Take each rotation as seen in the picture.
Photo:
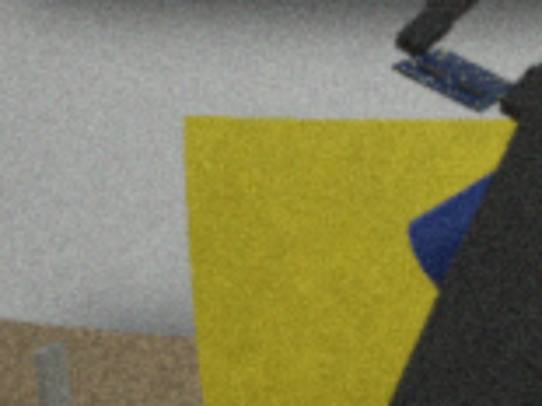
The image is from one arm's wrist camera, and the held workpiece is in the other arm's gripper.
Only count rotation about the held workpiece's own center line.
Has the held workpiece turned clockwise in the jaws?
no

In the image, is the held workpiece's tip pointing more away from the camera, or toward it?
toward
